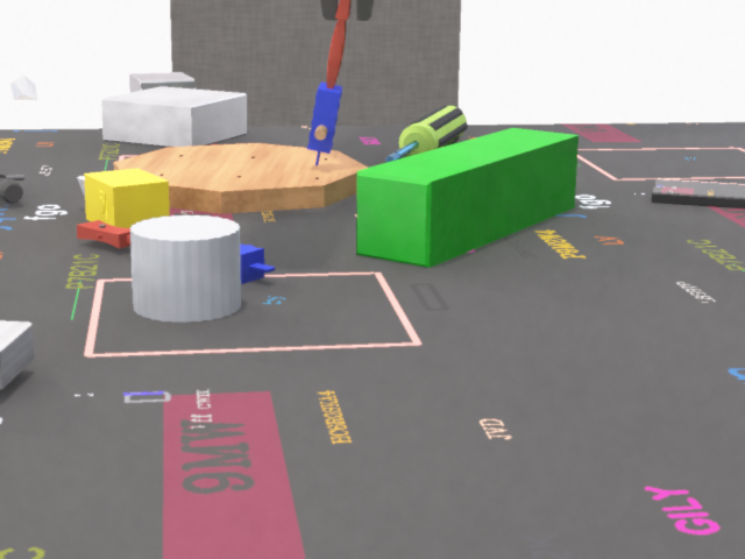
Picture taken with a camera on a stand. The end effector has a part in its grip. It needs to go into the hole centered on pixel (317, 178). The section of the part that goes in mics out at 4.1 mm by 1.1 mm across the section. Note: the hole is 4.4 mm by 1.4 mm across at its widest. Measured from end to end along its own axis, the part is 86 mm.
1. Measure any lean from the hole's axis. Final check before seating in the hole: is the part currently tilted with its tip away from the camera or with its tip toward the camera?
It is tilted with its tip 10° away from the camera.
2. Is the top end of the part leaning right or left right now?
Right
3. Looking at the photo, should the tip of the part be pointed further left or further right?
It should be pointed further right.
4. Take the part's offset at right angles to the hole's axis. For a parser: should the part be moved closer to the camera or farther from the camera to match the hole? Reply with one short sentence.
It should be moved closer to the camera.
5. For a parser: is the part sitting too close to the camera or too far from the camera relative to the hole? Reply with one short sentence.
It is too far from the camera.
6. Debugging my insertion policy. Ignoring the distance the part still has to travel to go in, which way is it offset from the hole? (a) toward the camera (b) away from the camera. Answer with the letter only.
b
